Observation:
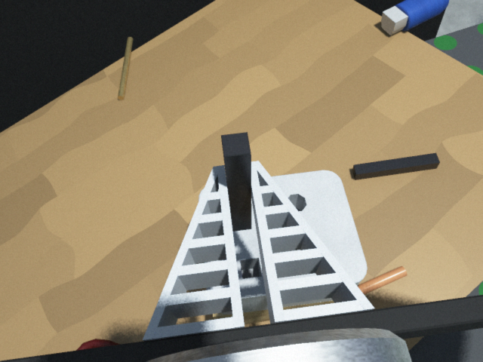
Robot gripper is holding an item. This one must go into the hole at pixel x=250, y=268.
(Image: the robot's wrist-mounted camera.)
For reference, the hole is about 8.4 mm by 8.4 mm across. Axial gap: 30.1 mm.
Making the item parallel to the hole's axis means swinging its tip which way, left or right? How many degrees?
0°
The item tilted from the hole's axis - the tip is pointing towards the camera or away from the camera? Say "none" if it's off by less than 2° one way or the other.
none
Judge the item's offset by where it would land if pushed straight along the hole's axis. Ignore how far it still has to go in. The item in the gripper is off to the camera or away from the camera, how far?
Away from the camera, 9 mm.
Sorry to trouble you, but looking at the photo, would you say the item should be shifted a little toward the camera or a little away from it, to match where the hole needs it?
toward
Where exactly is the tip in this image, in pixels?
[240, 221]
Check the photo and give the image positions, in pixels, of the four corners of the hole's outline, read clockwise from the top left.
[240, 260], [258, 257], [261, 276], [242, 278]
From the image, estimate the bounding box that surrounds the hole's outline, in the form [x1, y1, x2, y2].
[240, 257, 261, 278]
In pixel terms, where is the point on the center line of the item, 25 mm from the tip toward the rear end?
[238, 190]
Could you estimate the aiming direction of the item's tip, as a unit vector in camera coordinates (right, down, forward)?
[0.03, 0.50, 0.86]
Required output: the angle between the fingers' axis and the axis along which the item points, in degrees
90
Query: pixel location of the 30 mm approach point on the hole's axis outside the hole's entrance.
[250, 243]
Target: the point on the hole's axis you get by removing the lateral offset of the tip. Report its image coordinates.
[250, 243]
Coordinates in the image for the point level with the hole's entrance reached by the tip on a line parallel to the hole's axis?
[242, 249]
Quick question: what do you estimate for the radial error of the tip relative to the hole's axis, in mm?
9
